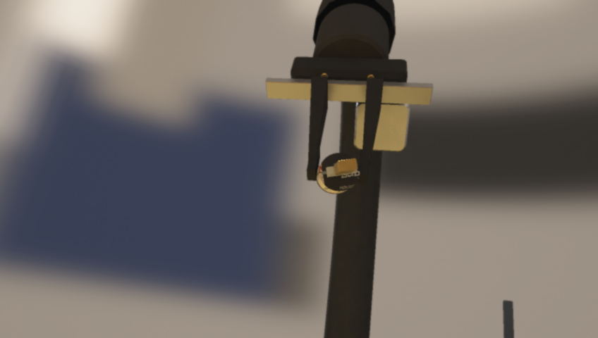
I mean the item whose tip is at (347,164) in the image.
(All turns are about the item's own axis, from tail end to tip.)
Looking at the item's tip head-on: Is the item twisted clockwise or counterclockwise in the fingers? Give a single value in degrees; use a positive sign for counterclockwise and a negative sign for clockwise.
+13
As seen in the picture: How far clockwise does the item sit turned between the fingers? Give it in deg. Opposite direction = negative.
-13
